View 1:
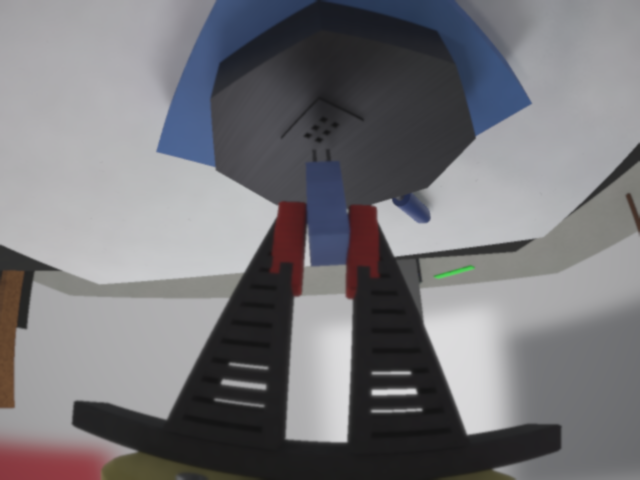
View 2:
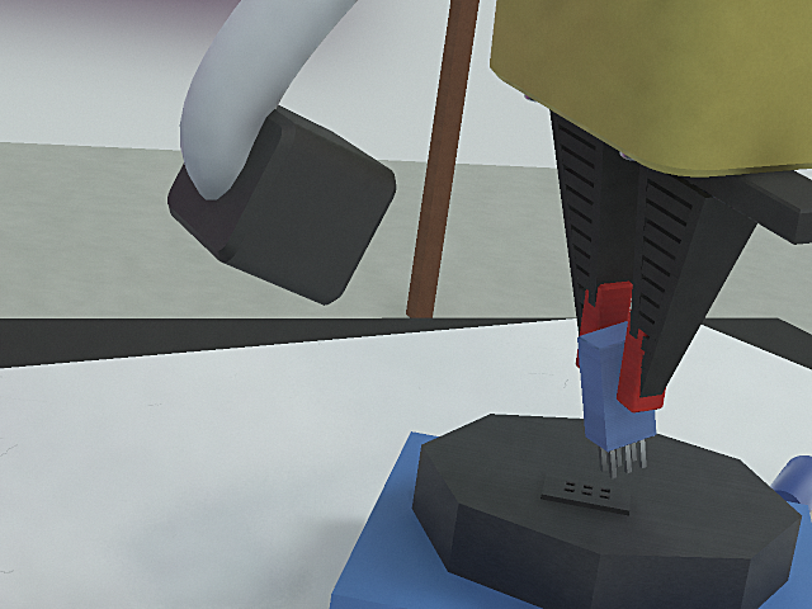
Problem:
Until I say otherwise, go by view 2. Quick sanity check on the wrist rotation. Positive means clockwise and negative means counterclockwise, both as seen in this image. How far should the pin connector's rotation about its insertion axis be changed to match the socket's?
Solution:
35°

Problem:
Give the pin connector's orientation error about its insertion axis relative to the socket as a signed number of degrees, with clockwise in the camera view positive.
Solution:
-35°

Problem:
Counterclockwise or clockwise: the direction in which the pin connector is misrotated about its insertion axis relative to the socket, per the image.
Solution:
counterclockwise

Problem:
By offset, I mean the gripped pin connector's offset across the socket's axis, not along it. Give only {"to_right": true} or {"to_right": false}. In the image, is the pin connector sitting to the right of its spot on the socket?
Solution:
{"to_right": true}

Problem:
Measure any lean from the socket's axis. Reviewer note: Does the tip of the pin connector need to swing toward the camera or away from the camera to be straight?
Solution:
The tip needs to swing 10° toward the camera.

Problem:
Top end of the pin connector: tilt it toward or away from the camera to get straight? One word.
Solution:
away

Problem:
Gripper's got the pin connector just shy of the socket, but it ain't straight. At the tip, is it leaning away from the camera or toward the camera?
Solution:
Away

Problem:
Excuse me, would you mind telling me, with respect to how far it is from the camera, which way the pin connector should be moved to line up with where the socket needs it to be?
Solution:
Nearer the camera

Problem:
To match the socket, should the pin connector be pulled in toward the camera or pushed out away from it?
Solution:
Pulled in

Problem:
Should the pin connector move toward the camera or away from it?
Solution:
toward

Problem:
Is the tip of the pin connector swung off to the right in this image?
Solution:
Yes.

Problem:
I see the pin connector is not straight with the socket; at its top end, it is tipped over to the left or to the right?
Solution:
It is tipped to the left.

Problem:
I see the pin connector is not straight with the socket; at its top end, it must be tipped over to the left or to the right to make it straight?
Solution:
It must be tipped to the right.
